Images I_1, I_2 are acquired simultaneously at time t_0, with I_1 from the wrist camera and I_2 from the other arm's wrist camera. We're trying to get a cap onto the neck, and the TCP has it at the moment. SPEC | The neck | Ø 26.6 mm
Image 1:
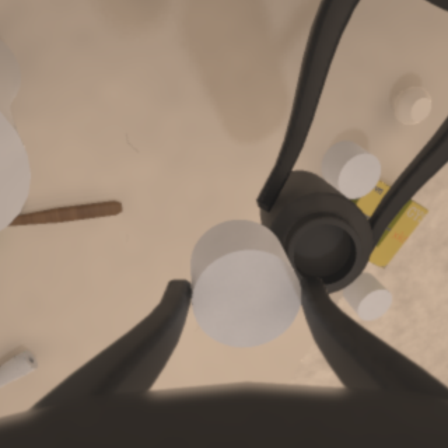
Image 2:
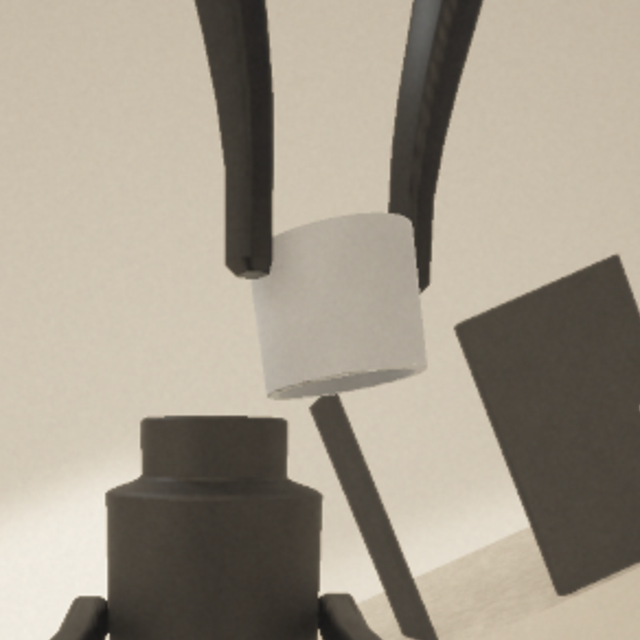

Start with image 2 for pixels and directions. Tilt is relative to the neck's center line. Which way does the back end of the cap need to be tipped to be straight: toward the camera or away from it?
The back end needs to be tipped toward the camera.

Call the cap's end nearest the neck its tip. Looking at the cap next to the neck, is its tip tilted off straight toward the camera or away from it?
Its tip is tilted off toward the camera.

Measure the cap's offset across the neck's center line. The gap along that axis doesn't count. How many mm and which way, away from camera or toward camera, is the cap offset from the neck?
17.8 mm away from the camera.

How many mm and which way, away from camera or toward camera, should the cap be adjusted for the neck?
17.8 mm toward the camera.

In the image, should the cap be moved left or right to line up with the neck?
Left

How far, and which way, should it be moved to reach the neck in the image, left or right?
24.5 mm left

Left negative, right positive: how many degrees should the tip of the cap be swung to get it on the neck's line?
-9°

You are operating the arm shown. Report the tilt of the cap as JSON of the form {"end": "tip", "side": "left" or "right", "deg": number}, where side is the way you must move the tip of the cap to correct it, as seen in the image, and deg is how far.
{"end": "tip", "side": "left", "deg": 9}
